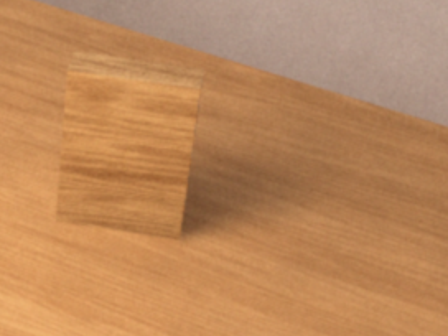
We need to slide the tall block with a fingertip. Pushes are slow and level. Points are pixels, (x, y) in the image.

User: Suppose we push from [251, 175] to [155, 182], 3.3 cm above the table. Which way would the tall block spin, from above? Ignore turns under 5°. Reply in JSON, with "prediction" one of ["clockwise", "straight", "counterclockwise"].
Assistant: {"prediction": "clockwise"}
